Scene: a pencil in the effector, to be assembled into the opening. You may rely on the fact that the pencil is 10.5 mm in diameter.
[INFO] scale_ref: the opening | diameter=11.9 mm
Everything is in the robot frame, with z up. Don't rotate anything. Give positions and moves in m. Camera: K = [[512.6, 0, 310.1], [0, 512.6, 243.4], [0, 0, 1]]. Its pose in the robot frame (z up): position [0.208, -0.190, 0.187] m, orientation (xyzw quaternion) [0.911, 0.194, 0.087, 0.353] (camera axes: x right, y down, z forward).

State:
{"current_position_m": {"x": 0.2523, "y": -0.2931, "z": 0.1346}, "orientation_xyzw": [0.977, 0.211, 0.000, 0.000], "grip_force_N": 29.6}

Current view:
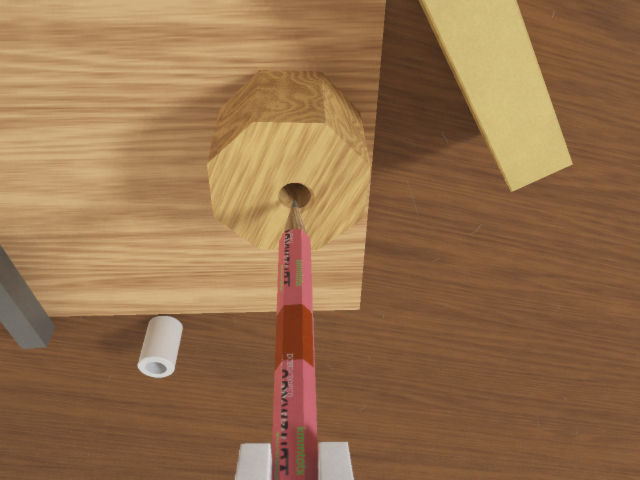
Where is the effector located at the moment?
{"x": 0.2523, "y": -0.2931, "z": 0.1346}
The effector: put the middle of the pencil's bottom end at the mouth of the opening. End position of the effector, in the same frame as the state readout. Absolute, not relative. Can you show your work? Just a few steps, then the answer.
Now at {"x": 0.2523, "y": -0.2931, "z": 0.1346}
Move by {"x": 0.0001, "y": -0.0001, "z": -0.0020}
x: 0.2523 + 0.0001 = 0.2524
y: -0.2931 - 0.0001 = -0.2932
z: 0.1346 - 0.0020 = 0.1326
Final answer: {"x": 0.2524, "y": -0.2932, "z": 0.1326}
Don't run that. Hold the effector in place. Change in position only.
{"x": 0.0000, "y": 0.0000, "z": 0.0000}
